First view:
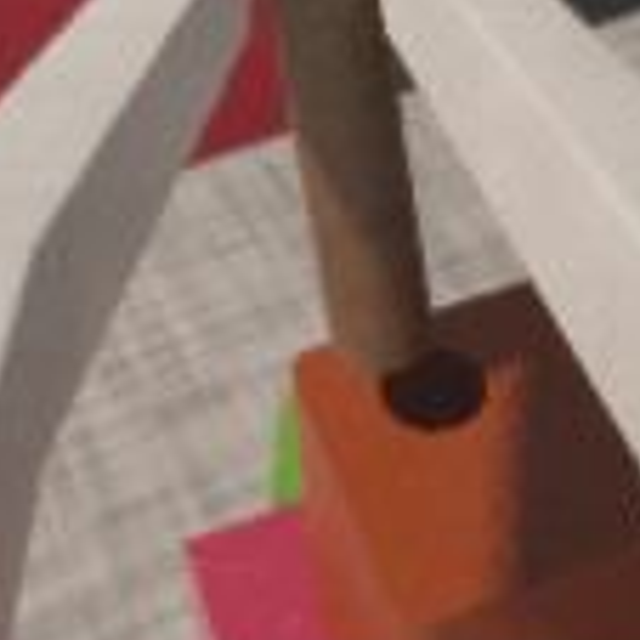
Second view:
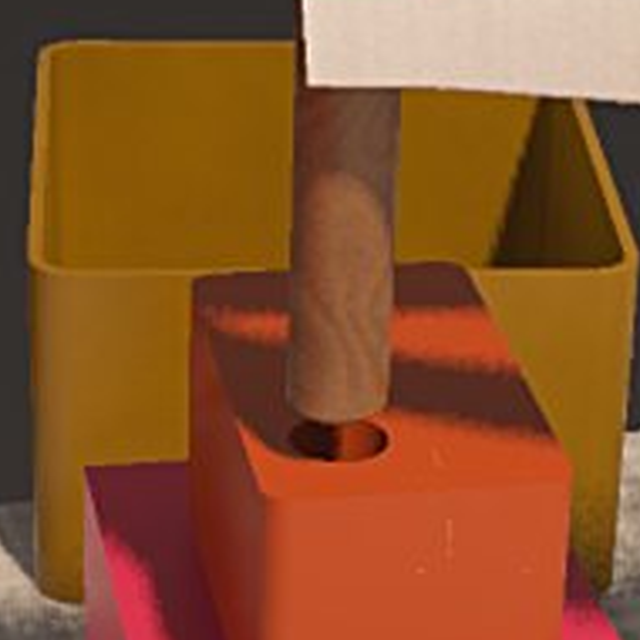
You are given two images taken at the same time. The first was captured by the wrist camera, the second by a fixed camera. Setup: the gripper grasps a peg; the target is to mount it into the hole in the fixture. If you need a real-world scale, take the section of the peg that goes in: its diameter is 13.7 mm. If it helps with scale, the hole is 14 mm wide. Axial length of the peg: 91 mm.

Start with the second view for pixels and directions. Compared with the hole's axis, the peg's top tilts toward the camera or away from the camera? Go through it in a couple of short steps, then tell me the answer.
If it were straight, the peg would be seen about 63° from end-on
It's seen about 59° from end-on
Its top leans 63 - 59 = 4° toward the camera, so its lower end points away from the camera
So: toward
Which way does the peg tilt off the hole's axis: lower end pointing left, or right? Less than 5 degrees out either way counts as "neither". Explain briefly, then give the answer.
Lower end at [336, 404]
30 mm back along its center line: [343, 207]
If it were straight, that would be at [343, 200]
The difference has a component of 1.0 px right
At about 7.69 px/mm, that's 1.0 / 7.69 = 0.1 mm
Its top leans asin(0.1 / 30) = 0° that way
So: neither
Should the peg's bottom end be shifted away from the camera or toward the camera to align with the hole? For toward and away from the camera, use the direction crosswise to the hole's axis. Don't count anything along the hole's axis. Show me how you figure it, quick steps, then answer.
The second view: lower end at [336, 404], hole at [338, 439]
The first view: lower end at [383, 340], hole at [433, 388]
Let g be the gap along the axis, d the offset away from the second view's camera, and s the offset to the right in the second view
s ≈ -0.4 mm
In the second view it looks 4.7 mm out along the axis: 0.88 g + 0.47 d = 4.7
In the first view it looks -5.9 mm across the axis (right is positive): 0.99 d + 0.15 s = -5.9
Solving: g = 8.5 mm, d = -5.9 mm
So: away
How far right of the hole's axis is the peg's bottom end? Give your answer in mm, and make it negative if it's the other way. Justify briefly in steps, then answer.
Lower end at [336, 404], hole at [338, 439]
Gap along the axis ≈ 8.4 mm
Pushed straight in, it lands at [335, 459]
Its miss has a component of 2.9 px left
Scale that way ≈ 7.31 px/mm
Offset = 2.9 / 7.31 = 0.4 mm
So: -0.4
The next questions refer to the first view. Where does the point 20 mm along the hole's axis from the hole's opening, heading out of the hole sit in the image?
[423, 259]
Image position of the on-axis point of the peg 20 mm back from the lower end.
[361, 209]
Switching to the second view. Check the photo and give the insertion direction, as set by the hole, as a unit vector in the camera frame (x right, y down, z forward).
[-0.04, 0.88, 0.48]
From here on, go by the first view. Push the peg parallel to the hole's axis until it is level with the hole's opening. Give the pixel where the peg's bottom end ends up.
[387, 393]
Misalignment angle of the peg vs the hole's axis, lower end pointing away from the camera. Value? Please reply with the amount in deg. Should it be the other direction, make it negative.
+1
